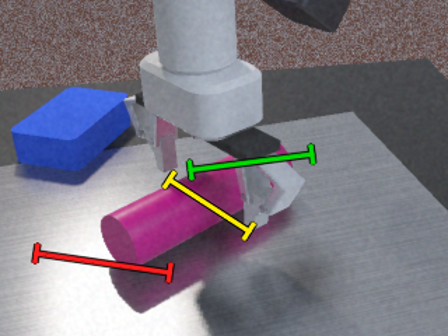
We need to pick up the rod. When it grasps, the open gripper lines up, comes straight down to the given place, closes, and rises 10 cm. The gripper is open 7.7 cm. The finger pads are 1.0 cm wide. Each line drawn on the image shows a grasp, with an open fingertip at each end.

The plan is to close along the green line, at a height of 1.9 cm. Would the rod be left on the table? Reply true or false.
true
